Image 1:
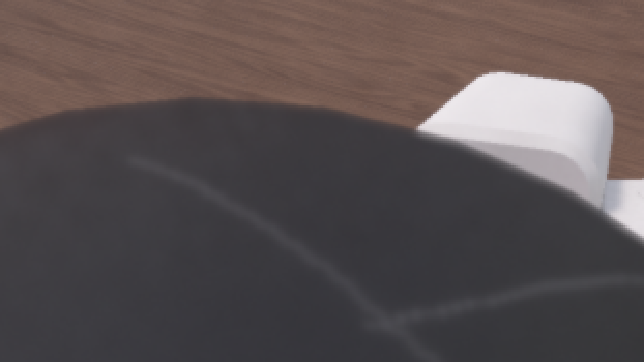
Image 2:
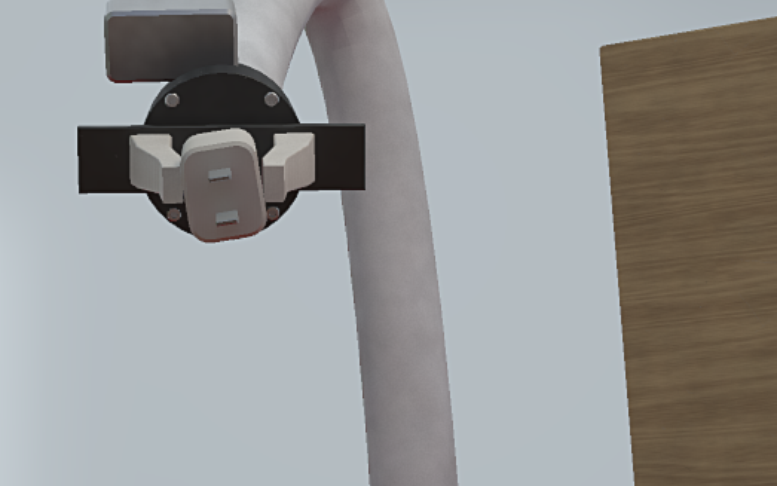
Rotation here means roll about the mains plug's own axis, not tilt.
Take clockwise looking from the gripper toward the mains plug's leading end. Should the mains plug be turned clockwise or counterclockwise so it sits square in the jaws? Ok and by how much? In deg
Counterclockwise, 9 deg
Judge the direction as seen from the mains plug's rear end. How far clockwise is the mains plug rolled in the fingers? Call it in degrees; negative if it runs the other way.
9
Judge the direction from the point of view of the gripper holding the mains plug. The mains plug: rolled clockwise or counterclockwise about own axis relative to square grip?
Clockwise
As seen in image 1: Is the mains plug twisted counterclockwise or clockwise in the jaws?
Clockwise
